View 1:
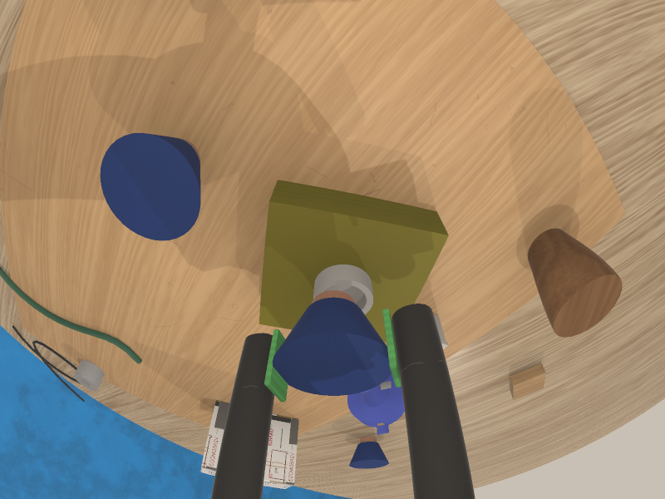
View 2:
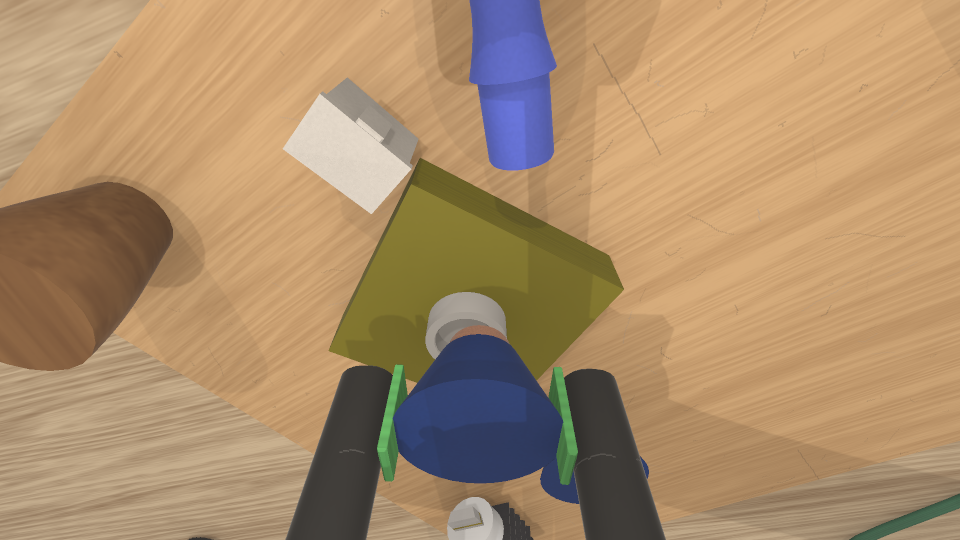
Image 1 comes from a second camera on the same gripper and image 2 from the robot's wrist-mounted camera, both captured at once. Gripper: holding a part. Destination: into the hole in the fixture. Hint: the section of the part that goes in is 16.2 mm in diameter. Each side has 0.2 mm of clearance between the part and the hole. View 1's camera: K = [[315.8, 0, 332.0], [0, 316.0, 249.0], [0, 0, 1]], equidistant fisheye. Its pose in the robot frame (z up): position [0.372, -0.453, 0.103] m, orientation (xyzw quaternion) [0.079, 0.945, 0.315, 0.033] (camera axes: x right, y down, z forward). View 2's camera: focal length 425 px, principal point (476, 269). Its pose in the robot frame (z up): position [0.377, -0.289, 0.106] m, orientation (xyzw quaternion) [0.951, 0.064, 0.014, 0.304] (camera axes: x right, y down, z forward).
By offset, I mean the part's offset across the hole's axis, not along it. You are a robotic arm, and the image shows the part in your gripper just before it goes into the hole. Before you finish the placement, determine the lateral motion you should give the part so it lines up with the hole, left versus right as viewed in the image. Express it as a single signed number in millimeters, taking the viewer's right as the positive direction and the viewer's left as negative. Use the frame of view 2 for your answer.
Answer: -4 mm
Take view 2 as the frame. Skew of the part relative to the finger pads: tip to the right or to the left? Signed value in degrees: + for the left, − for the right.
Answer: 0
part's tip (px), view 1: (333, 305)
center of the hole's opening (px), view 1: (343, 301)
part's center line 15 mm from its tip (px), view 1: (333, 338)
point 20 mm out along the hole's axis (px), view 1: (343, 347)
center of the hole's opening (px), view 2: (466, 342)
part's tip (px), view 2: (479, 346)
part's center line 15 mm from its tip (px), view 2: (478, 392)
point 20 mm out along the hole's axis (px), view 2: (463, 405)
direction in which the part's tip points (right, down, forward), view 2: [0.02, -0.57, 0.82]
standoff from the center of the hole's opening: 1 mm
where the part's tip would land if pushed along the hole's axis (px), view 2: (479, 343)
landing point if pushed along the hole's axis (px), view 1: (333, 303)
